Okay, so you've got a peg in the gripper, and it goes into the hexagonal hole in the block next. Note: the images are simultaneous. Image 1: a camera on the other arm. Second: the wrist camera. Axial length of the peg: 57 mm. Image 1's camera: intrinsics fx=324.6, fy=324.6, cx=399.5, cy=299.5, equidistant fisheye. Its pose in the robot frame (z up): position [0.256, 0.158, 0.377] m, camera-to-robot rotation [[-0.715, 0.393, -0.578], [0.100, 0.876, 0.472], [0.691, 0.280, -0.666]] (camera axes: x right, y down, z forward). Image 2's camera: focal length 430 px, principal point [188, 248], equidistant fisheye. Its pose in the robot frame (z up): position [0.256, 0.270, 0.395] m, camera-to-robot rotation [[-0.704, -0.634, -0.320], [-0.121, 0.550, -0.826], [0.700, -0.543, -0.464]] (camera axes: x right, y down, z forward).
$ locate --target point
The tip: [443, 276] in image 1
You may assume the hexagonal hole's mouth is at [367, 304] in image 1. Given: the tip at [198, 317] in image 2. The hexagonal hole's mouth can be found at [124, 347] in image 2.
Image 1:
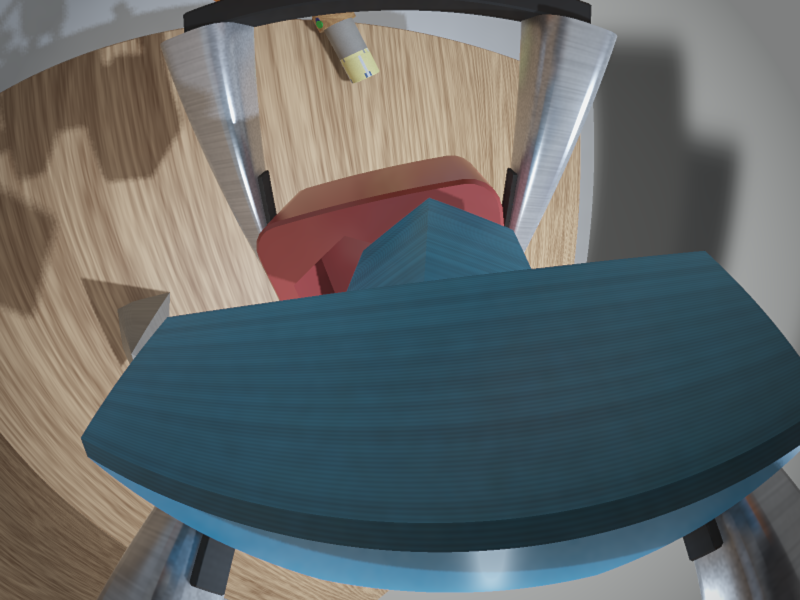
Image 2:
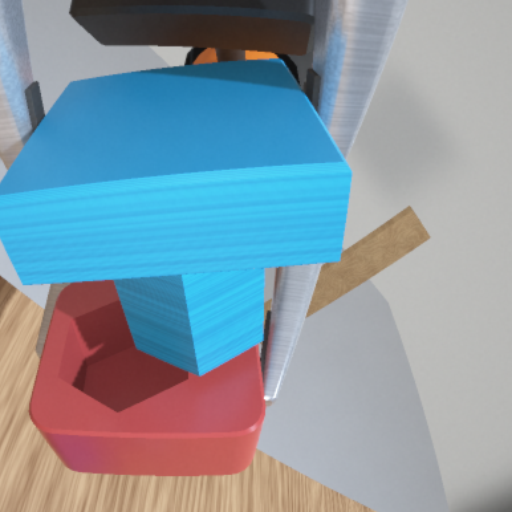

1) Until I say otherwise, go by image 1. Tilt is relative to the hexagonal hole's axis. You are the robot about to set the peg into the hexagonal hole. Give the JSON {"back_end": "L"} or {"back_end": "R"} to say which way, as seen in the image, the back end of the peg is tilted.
{"back_end": "L"}
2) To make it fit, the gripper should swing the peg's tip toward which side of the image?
Left
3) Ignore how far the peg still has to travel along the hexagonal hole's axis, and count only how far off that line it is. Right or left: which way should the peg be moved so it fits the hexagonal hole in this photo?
left
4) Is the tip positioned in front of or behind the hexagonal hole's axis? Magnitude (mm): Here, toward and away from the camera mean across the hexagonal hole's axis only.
in front, 10.9 mm
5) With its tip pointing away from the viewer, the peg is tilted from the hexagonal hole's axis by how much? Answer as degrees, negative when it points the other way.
-1
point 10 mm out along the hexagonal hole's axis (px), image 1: [363, 331]
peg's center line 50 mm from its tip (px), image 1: [440, 523]
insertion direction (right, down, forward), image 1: [0.02, -0.58, 0.81]
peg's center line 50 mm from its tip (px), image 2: [172, 142]
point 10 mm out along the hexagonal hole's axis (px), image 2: [119, 323]
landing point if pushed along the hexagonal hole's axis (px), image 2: [199, 327]
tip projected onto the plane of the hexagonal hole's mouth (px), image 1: [441, 267]
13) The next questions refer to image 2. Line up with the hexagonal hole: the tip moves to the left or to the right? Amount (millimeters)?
left, 20.0 mm
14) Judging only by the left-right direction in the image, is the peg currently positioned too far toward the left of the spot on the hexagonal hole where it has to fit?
No
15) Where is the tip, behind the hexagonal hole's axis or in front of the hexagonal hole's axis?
behind
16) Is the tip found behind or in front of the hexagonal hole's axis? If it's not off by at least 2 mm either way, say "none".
behind
